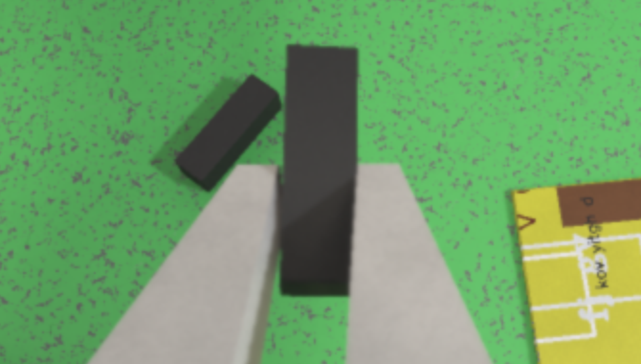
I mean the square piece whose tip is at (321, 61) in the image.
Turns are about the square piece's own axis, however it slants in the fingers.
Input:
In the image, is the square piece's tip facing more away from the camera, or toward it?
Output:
Away

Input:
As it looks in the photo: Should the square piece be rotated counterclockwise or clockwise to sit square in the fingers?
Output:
Counterclockwise

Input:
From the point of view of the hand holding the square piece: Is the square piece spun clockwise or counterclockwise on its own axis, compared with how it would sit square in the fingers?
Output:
Clockwise

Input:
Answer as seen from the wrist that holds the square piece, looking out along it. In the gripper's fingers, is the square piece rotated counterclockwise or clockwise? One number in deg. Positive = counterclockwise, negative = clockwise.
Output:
-7

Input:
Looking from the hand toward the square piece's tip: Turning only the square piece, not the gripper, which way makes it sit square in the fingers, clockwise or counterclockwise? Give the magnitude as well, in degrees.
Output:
Counterclockwise, 7°
